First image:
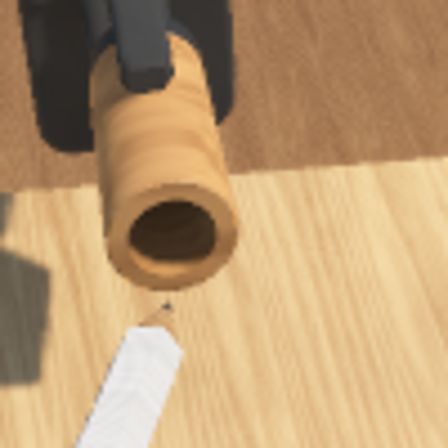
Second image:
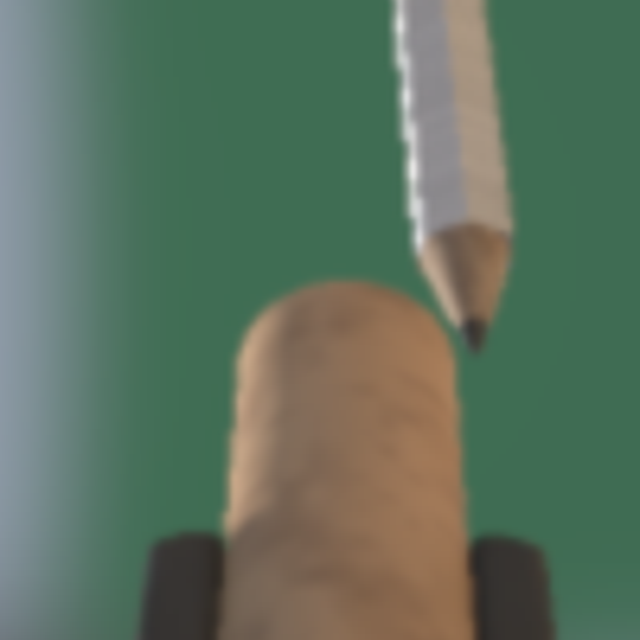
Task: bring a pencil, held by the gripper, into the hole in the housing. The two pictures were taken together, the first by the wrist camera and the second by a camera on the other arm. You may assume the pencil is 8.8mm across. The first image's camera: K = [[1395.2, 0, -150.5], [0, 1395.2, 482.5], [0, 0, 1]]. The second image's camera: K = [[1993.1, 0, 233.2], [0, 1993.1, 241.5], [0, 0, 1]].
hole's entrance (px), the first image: (171, 238)
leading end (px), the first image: (168, 306)
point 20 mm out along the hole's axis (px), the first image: (187, 327)
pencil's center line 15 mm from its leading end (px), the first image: (141, 370)
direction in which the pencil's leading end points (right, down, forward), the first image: [0.38, -0.64, 0.67]
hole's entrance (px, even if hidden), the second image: (346, 367)
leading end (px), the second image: (476, 353)
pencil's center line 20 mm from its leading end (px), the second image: (456, 171)
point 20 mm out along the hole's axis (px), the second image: (347, 238)
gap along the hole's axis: 0.0003 m
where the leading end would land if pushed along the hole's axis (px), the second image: (476, 355)
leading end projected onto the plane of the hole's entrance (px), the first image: (168, 304)
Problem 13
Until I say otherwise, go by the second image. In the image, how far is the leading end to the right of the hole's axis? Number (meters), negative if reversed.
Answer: 0.0105
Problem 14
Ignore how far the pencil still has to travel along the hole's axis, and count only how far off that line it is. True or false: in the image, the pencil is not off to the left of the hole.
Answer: True
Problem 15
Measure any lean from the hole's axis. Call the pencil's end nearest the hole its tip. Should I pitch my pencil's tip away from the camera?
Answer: No.
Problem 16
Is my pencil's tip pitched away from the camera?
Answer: Yes.
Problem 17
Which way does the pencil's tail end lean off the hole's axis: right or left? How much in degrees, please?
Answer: 2° left
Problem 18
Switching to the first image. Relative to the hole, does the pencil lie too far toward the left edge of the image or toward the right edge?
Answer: It lies too far toward the left edge.
